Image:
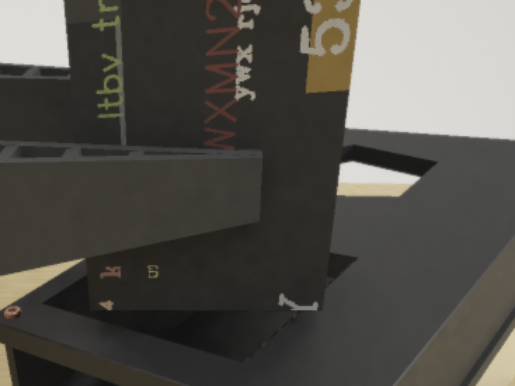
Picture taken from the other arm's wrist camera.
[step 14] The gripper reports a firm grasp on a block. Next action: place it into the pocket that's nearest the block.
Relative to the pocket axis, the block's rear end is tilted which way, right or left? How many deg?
Right, 1°

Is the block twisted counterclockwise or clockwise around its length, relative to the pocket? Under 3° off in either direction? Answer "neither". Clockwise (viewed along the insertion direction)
Counterclockwise

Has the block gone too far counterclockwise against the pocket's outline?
Yes

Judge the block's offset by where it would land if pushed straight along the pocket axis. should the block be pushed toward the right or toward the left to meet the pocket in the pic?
toward the left

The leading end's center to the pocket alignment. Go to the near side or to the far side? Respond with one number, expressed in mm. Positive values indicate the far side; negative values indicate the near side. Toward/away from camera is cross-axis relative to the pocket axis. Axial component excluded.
-4

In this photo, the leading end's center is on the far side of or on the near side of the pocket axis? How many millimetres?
Far side, 4 mm

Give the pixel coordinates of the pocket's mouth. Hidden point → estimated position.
(198, 280)

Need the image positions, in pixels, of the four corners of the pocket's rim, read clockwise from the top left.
(51, 302), (169, 226), (348, 259), (241, 356)

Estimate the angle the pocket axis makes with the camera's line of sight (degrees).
64°

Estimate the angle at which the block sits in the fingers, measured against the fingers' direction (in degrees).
91°

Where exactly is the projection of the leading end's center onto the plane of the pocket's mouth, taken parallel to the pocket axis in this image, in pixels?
(206, 273)

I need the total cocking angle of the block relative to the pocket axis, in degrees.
1°
